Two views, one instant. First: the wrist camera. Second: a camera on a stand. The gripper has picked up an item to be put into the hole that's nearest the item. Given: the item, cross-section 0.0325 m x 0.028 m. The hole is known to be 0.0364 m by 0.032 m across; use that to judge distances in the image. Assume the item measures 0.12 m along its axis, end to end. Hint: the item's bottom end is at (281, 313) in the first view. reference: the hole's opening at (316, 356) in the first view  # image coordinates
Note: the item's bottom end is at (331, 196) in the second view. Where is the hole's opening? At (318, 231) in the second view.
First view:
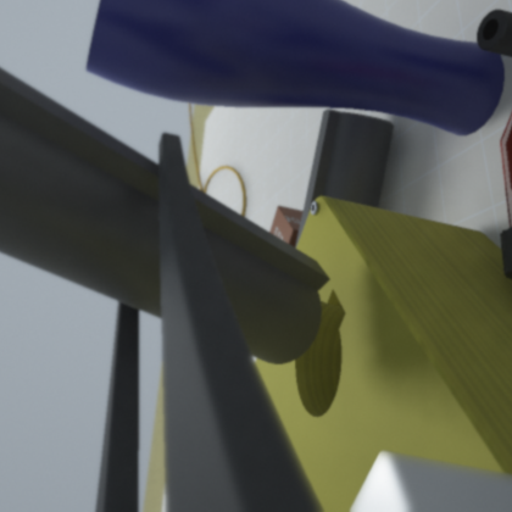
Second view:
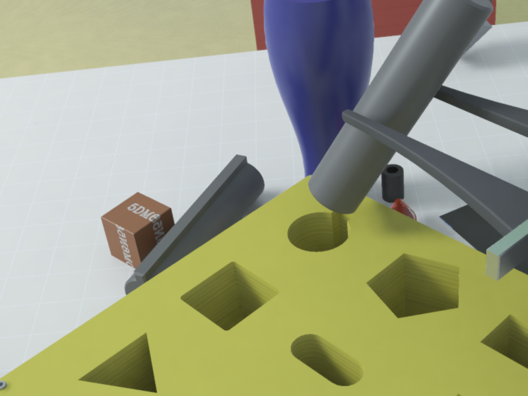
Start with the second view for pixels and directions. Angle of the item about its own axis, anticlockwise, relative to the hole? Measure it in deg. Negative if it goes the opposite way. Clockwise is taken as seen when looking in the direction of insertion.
-3
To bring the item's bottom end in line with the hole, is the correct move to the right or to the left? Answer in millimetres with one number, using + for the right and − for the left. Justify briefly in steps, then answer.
Tip at (331, 196), hole at (318, 231)
Gap along the axis ≈ 14.6 mm
Pushed straight in, it lands at (333, 219)
Its miss has a component of 15.6 px to the right
Scale that way ≈ 1.97 px/mm
Offset = 15.6 / 1.97 = 7.9 mm
So: -7.9
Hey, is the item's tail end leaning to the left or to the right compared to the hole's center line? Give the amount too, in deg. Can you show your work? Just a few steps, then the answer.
Tip at (331, 196)
50 mm back along its center line: (383, 118)
If it were straight, that would be at (324, 111)
The difference has a component of 58.8 px to the right
At about 2.14 px/mm, that's 58.8 / 2.14 = 27.5 mm
Its tail end leans asin(27.5 / 50) = 33° that way, so its tip points to the left
So: 33° right
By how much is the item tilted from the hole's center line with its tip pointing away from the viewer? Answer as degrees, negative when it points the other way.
-3
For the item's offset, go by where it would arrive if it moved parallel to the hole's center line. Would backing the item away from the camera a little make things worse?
Yes
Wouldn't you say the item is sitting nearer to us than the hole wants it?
No
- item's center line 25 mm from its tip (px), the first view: (228, 287)
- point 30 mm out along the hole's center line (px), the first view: (221, 337)
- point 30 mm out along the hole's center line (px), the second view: (314, 183)
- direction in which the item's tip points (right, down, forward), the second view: [-0.45, 0.74, 0.49]
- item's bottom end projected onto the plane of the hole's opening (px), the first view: (328, 323)
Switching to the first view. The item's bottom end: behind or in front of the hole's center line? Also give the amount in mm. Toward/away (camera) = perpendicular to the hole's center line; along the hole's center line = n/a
6.3 mm in front
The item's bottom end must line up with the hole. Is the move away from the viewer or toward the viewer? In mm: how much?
6.3 mm away
